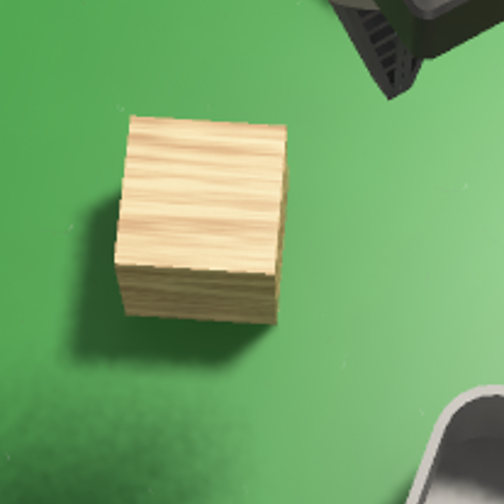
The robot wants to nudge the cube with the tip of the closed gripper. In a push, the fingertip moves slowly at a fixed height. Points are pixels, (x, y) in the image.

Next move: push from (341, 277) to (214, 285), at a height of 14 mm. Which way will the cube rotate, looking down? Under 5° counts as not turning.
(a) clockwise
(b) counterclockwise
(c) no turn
a
